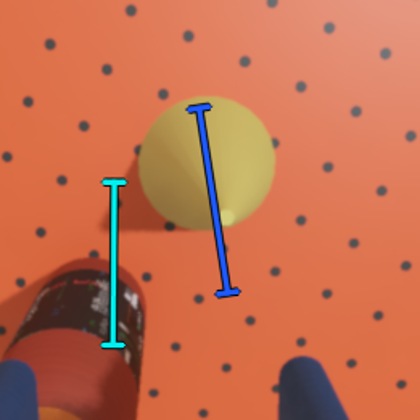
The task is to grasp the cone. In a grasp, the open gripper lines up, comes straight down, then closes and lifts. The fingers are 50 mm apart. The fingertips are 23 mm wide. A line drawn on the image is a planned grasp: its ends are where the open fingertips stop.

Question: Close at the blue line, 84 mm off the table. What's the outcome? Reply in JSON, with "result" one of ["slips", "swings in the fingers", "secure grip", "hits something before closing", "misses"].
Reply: {"result": "secure grip"}
